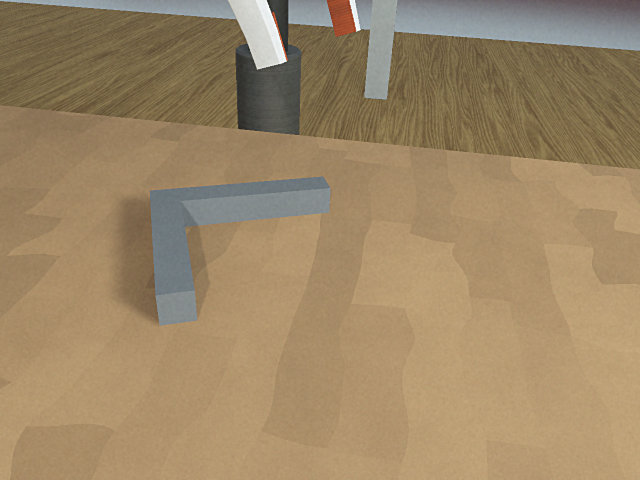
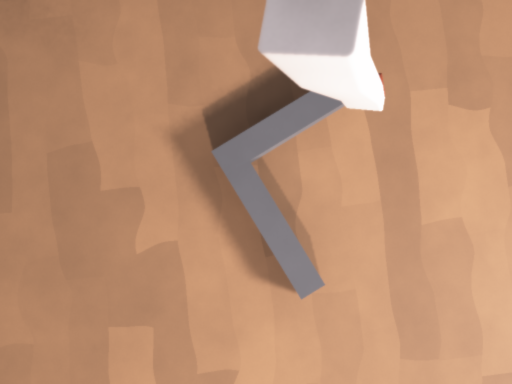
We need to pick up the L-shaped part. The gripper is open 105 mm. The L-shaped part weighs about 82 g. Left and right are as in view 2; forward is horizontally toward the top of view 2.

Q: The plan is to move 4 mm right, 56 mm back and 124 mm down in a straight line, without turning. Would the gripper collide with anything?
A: Yes
